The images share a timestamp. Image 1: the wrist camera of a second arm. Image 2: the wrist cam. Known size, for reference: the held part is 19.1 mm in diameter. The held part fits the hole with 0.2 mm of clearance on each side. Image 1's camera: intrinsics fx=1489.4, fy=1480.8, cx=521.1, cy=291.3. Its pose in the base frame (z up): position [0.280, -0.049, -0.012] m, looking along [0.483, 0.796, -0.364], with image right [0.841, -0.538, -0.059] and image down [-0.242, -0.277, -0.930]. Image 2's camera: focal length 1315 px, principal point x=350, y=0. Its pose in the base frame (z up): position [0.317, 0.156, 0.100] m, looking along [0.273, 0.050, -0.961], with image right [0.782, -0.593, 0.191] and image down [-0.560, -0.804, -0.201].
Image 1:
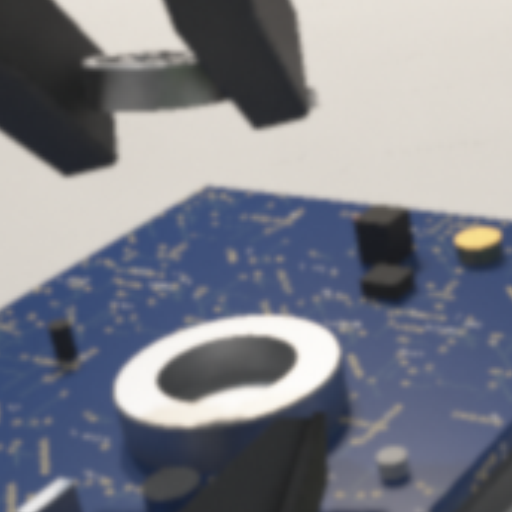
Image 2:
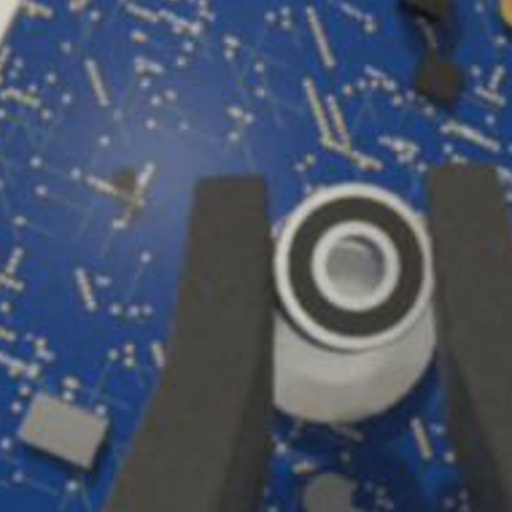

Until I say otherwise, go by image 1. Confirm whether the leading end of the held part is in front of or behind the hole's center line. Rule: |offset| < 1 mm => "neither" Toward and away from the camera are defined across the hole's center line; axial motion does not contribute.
Behind
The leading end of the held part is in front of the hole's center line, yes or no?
No
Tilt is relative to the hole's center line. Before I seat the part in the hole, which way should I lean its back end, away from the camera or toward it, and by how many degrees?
Toward the camera, by 9.8 degrees.
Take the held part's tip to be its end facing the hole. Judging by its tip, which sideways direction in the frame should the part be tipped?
Right
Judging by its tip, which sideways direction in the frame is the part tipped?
Left
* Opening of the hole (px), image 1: x=227, y=367
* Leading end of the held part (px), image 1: x=163, y=102
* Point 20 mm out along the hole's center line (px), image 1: x=198, y=234
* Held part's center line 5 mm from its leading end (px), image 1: x=159, y=63
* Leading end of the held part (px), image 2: x=346, y=271
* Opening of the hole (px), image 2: x=336, y=314
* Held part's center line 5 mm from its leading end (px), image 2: x=354, y=266
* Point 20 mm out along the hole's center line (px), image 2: x=358, y=332
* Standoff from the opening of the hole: 3.53 cm
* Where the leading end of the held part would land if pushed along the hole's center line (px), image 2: x=309, y=250
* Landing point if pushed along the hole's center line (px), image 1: x=215, y=337
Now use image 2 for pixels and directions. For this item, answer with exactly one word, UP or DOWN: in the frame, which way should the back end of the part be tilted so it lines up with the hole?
DOWN
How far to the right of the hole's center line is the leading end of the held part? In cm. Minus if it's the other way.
-0.40
